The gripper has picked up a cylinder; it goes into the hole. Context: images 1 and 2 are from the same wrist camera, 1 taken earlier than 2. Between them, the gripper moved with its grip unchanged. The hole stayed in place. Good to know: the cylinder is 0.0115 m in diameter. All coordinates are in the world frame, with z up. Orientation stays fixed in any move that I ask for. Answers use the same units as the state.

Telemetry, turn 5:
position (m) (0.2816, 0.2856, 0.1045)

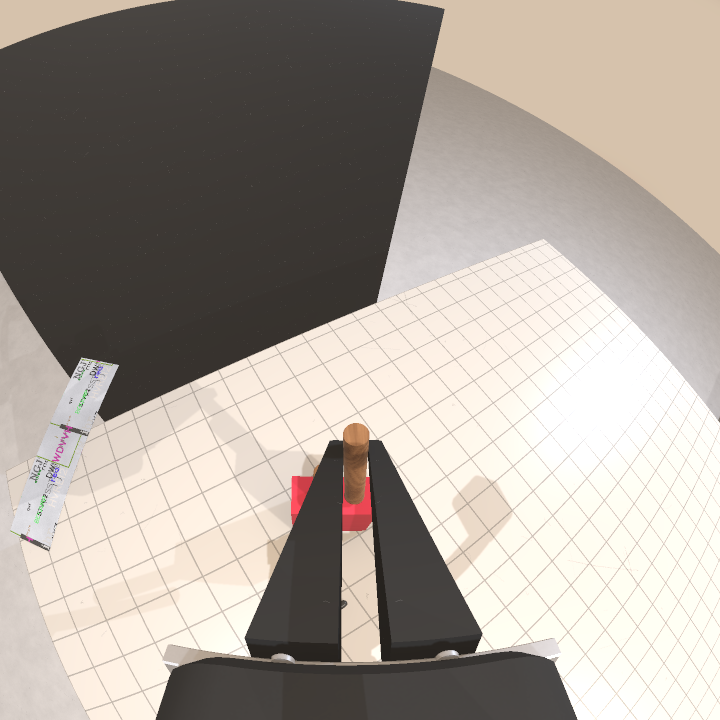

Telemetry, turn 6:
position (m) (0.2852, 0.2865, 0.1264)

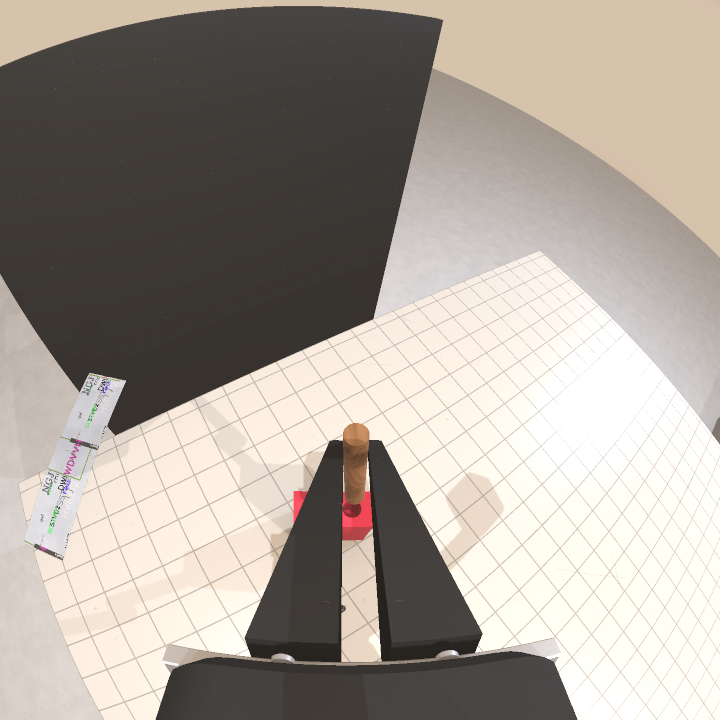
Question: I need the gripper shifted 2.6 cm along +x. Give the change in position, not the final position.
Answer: (0.0260, 0.0000, 0.0000)
